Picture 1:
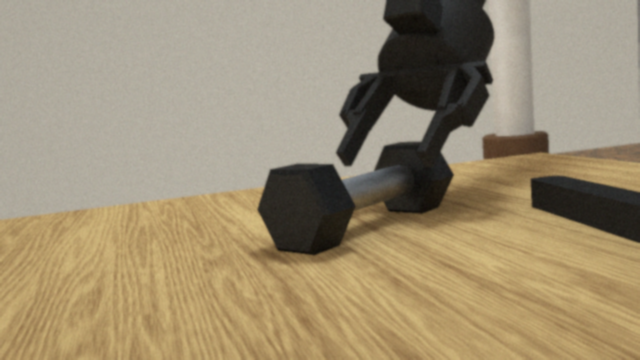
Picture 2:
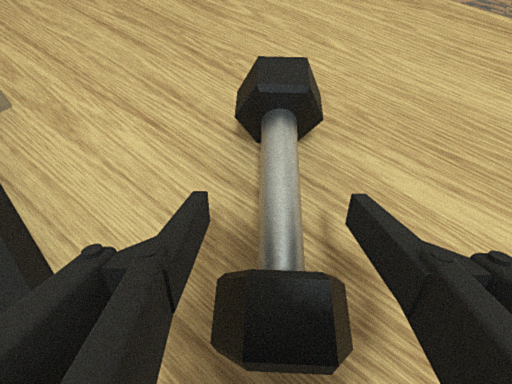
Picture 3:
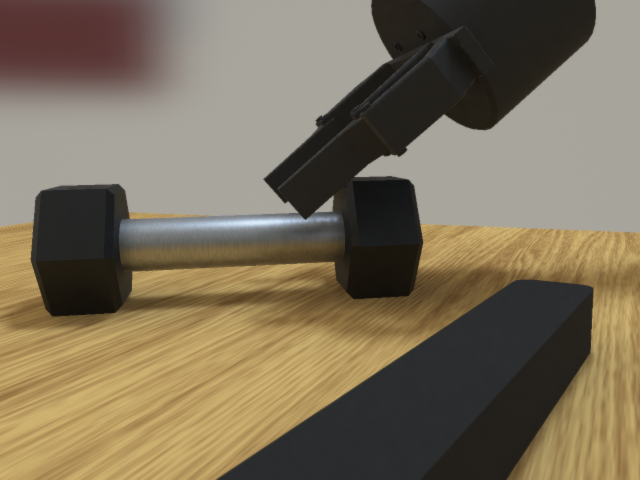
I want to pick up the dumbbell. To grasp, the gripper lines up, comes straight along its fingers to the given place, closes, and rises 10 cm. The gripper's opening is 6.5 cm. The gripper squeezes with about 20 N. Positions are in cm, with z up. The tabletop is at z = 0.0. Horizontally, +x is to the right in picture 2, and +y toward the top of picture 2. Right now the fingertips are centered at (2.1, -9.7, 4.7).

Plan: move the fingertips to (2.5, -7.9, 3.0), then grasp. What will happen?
It's held firmly, and lifts cleanly.

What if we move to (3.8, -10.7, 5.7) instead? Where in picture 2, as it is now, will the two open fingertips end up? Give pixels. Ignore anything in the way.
(244, 222) and (404, 225)

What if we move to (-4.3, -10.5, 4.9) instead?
(63, 223) and (209, 226)

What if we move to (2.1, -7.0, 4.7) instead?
(213, 158) and (338, 160)
